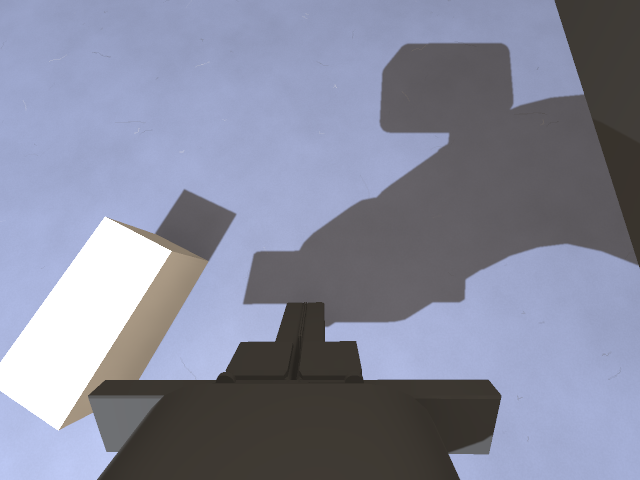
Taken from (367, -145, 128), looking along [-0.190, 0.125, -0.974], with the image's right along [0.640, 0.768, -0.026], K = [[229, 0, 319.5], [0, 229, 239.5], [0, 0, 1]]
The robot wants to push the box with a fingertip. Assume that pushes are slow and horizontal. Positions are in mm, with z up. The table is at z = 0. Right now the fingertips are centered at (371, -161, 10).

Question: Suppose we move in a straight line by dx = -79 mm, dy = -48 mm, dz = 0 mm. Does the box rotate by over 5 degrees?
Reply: Yes.

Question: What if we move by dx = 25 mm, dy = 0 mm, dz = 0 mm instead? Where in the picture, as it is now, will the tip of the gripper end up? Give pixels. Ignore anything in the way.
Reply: (340, 364)

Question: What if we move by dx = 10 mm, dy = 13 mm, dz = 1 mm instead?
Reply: (340, 319)

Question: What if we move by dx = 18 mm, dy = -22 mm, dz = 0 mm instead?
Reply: (294, 383)

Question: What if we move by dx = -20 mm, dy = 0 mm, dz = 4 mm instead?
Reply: (279, 288)

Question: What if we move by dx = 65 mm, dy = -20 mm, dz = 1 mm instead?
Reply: (364, 476)
